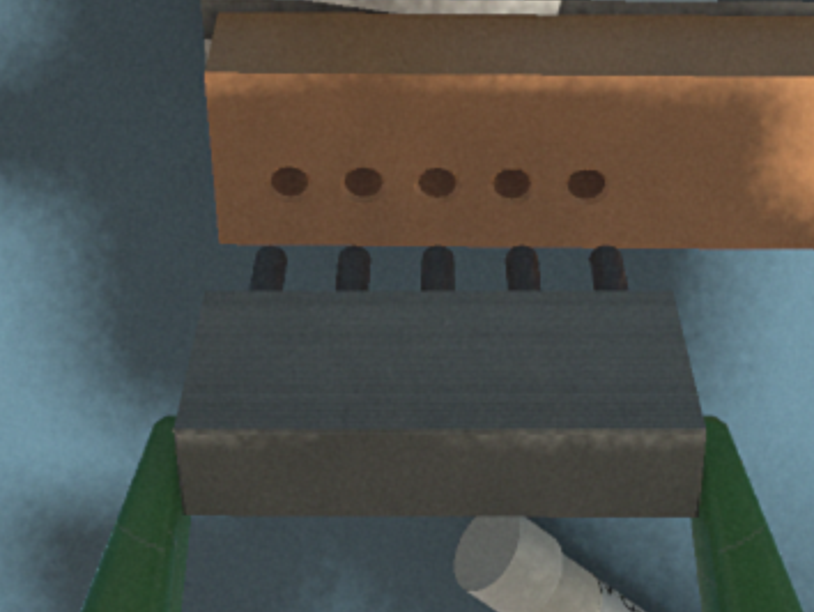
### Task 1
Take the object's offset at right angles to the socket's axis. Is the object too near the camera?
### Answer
Yes
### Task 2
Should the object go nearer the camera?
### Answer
No
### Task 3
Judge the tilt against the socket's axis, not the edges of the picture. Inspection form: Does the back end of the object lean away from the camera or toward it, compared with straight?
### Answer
The back end leans 6° toward the camera.
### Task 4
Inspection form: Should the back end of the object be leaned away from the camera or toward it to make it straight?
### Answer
The back end should be leaned 6° away from the camera.
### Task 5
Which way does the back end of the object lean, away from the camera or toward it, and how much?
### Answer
Toward the camera, 6 degrees.
